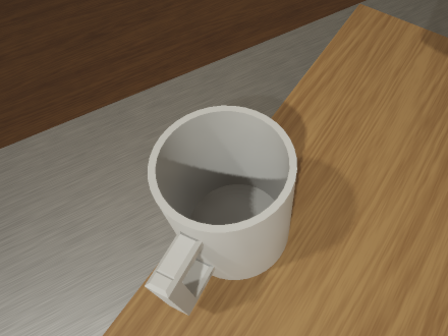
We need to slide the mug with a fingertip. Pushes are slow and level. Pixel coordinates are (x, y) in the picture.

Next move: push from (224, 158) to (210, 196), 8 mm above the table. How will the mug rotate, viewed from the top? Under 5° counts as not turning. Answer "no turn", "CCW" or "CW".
CCW
